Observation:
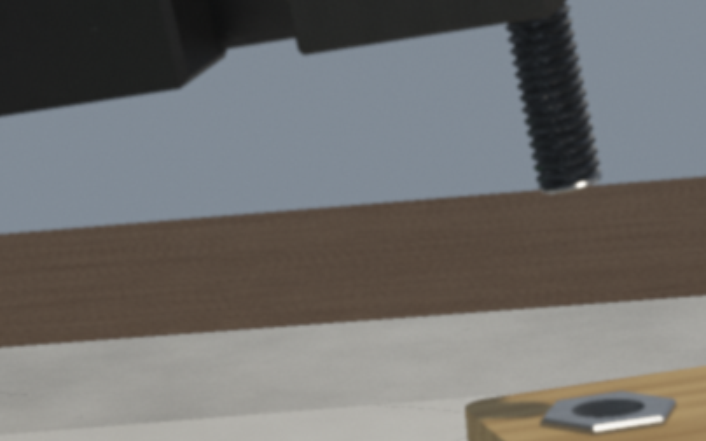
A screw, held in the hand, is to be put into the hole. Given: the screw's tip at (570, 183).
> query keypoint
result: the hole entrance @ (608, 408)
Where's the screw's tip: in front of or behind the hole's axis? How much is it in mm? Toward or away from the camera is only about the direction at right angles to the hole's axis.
1 mm behind

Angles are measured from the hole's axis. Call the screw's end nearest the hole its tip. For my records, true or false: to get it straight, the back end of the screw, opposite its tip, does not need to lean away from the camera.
False

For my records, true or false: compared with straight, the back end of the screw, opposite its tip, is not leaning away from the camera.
True

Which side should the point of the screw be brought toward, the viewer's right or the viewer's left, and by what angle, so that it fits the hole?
The viewer's left, 7.0°

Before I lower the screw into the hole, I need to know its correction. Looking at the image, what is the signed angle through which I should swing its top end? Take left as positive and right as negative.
-7.0°

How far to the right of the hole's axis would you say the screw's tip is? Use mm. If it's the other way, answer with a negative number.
-3

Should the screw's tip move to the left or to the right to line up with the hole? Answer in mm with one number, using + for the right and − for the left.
3

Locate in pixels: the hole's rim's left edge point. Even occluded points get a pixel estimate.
(571, 410)

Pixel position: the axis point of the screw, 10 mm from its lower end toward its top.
(554, 102)

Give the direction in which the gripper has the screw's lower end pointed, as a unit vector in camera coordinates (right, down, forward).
[0.24, 0.91, 0.32]

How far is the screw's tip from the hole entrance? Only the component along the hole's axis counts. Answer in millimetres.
27 mm

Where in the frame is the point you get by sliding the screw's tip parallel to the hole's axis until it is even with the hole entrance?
(585, 407)

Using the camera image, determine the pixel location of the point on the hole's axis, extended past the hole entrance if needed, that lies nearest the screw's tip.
(593, 183)

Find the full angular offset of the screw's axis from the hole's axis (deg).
8.6
